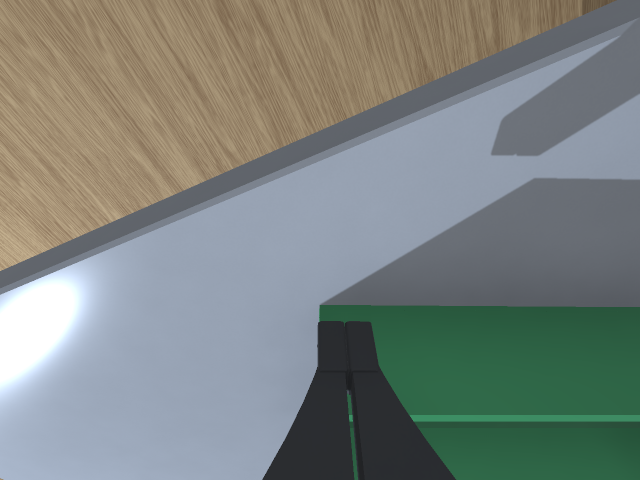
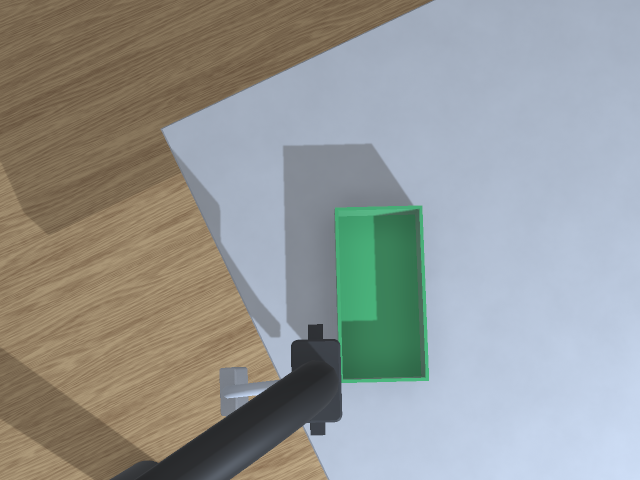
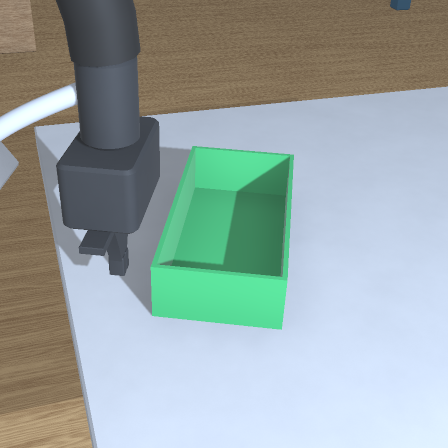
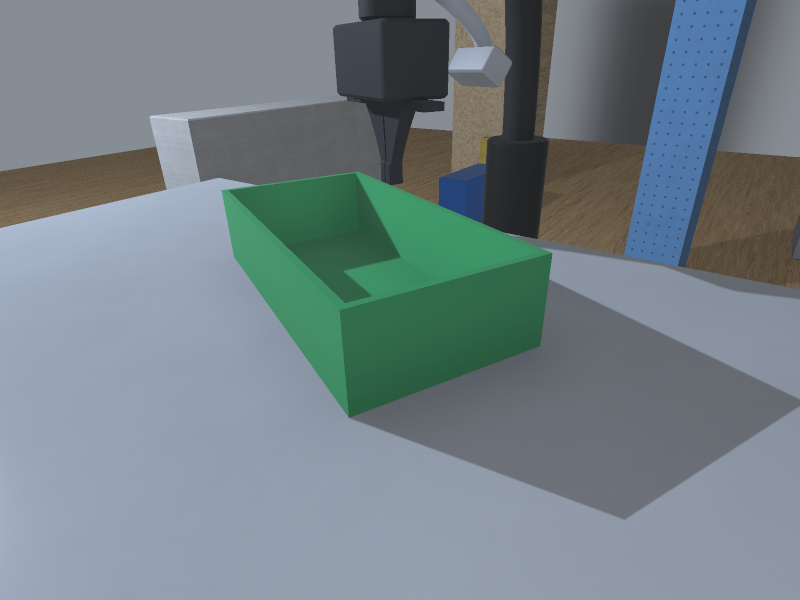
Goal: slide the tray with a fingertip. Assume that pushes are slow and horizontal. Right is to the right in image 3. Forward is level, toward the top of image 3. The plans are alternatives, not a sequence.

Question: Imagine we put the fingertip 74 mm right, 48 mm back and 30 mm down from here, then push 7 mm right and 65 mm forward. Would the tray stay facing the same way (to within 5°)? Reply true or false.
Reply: true

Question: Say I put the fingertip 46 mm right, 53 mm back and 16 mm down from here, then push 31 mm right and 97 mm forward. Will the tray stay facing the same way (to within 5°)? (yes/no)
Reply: yes

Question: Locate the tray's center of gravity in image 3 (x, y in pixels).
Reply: (230, 232)

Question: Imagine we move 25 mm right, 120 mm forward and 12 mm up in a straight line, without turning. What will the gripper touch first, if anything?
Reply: Nothing

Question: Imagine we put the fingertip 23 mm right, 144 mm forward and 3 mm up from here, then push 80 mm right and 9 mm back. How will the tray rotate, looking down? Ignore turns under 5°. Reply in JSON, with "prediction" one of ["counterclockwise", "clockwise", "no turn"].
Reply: {"prediction": "clockwise"}

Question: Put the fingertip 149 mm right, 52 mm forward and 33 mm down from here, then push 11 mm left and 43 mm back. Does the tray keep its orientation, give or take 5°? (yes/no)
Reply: yes

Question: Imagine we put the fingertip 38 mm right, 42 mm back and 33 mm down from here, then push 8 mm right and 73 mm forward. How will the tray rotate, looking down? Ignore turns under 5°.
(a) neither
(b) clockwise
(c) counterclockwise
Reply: b

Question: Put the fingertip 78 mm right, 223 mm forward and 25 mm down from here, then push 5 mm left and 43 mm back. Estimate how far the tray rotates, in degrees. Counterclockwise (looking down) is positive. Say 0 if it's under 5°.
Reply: 0

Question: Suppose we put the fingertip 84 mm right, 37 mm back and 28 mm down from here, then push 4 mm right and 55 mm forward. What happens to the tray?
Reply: It slides along with almost no turn.

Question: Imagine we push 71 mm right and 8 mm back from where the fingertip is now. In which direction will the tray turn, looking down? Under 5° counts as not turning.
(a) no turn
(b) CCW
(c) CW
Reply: b

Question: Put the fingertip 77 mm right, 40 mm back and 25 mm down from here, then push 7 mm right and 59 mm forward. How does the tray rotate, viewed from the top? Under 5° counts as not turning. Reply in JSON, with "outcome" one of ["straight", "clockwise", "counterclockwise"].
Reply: {"outcome": "straight"}

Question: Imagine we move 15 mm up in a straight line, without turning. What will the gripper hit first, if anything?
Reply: Nothing

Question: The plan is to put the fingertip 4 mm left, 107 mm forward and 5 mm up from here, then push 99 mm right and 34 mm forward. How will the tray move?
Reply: It slides, and turns clockwise by about 25° (seen from above).

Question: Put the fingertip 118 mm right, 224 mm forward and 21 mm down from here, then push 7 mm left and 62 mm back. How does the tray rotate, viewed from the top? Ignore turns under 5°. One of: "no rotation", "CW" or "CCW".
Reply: no rotation

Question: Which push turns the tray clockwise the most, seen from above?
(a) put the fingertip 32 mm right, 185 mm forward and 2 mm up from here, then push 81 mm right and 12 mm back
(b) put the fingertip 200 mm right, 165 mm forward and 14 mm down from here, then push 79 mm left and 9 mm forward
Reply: (a)
